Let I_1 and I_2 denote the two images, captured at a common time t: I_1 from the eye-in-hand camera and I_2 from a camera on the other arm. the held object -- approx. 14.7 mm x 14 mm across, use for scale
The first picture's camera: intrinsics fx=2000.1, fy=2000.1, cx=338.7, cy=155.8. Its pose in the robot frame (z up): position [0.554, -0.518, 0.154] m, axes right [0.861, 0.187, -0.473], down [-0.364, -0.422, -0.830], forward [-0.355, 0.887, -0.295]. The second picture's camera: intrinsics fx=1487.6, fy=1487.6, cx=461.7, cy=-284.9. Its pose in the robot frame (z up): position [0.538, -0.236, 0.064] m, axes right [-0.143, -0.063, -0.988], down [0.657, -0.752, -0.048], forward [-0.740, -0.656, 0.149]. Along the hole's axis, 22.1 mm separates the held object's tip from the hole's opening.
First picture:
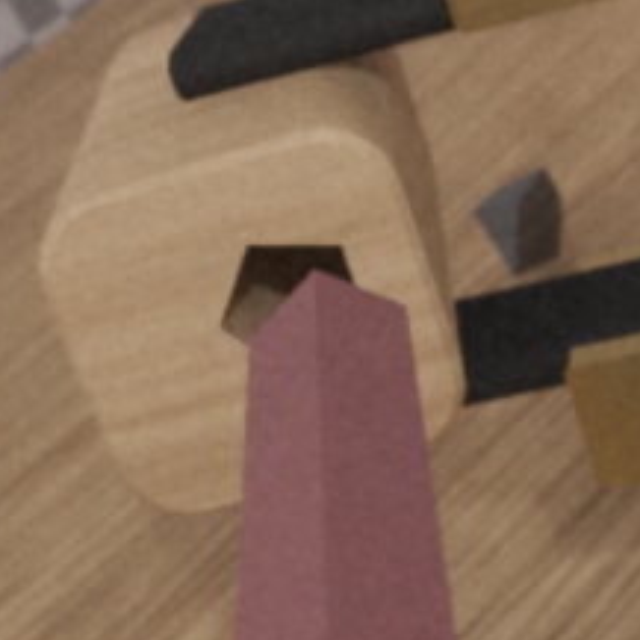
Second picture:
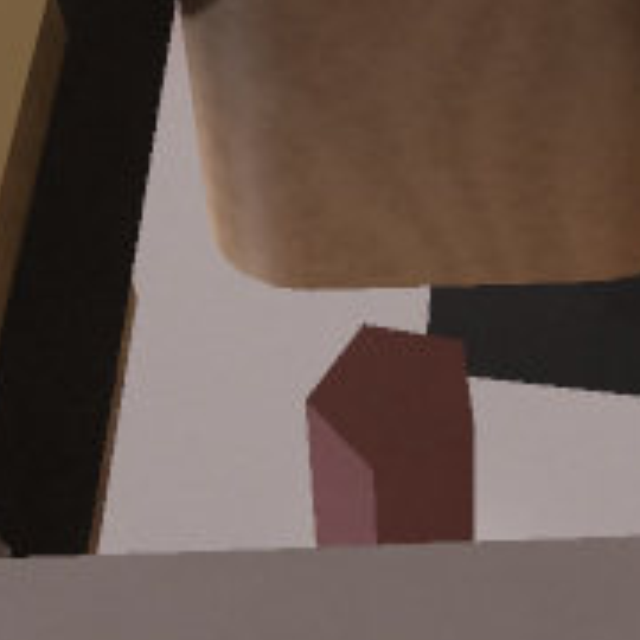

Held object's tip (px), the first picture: (333, 346)
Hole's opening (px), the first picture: (294, 305)
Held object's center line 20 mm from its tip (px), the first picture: (338, 441)
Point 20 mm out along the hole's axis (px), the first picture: (290, 388)
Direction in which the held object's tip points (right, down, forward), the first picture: [-0.02, -0.30, 0.95]
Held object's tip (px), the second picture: (396, 391)
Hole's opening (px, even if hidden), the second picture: (432, 152)
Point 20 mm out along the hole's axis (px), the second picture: (438, 319)
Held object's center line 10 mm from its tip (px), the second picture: (398, 468)
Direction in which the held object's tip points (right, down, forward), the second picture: [0.00, -0.89, -0.45]
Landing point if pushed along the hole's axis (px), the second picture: (385, 205)
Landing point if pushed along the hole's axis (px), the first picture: (333, 257)
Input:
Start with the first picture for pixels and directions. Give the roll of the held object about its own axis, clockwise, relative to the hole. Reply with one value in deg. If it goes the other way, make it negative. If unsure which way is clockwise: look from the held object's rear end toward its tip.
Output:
23
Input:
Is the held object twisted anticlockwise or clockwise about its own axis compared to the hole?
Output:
Clockwise
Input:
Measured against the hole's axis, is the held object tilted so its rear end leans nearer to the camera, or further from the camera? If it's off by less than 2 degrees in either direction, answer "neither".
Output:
neither
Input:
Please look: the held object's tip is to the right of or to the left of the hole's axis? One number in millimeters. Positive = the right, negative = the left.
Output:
3.9
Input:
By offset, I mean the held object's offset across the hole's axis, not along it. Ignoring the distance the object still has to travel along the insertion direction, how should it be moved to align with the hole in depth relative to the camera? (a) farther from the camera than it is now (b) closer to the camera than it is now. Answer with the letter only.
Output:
a
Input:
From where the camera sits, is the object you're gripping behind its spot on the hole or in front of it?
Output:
In front
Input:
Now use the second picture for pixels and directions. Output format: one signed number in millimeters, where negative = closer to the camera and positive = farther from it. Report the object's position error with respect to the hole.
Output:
-5.3
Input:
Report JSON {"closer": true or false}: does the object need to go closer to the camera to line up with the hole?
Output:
{"closer": false}
